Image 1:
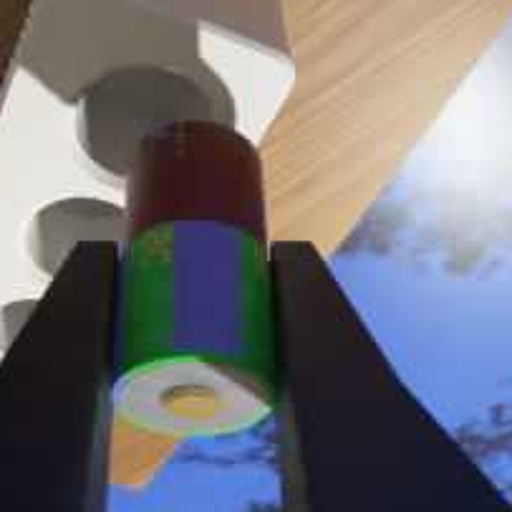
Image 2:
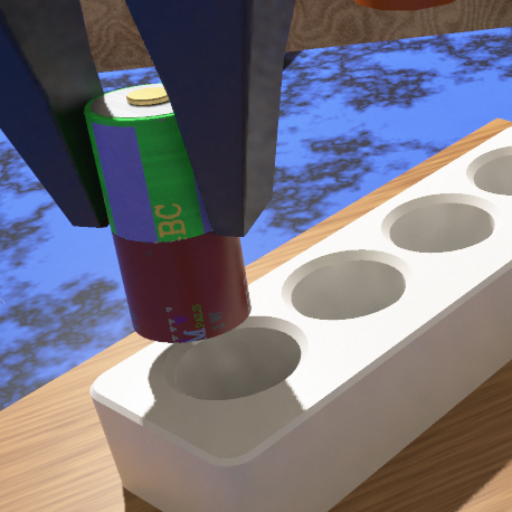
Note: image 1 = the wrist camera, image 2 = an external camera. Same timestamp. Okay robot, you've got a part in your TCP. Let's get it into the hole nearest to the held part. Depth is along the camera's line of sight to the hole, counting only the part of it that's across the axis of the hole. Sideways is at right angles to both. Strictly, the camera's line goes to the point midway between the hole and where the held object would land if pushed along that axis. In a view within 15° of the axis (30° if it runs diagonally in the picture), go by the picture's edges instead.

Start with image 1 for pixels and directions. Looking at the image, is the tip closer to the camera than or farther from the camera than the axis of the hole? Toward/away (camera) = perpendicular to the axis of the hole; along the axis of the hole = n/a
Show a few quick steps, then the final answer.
Image 1: tip at x=194, y=168, hole at x=144, y=132
Image 2: tip at x=193, y=316, hole at x=236, y=355
Let g be the gap along the axis, d the offset away from image 1's camera, and s the offset to the right in image 1
s ≈ 10.1 mm
In image 1 it looks 6.2 mm out along the axis: 0.6 g + 0.8 d - 0.04 s = 6.2
In image 2 it looks 10.9 mm out along the axis: 0.83 g + 0.45 d + 0.32 s = 10.9
Solving: g = 8.0 mm, d = 2.2 mm
Answer: farther
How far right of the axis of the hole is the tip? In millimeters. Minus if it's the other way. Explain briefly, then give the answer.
Tip at x=194, y=168, hole at x=144, y=132
Gap along the axis ≈ 8.1 mm
Pushed straight in, it lands at x=194, y=143
Its miss has a component of 50.7 px right
Scale that way ≈ 5.03 px/mm
Offset = 50.7 / 5.03 = 10.1 mm
Answer: 10.1
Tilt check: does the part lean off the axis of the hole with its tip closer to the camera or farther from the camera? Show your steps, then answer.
Tip at x=194, y=168
50 mm back along its center line: x=193, y=401
If it were straight, that would be at x=194, y=381
The difference has a component of 21.4 px farther from the camera
At about 3.79 px/mm, that's 21.4 / 3.79 = 5.6 mm
Its back end leans asin(5.6 / 50) = 6° that way, so its tip points closer to the camera
Answer: closer
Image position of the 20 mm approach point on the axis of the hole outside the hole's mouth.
x=139, y=199
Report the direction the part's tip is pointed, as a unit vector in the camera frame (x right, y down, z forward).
[0.00, -0.77, 0.63]
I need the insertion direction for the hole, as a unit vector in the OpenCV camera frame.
[0.00, -0.70, 0.72]
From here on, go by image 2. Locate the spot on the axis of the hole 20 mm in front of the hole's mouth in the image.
x=217, y=280
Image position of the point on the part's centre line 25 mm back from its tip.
x=172, y=213
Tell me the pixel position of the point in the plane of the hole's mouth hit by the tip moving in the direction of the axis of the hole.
x=201, y=345
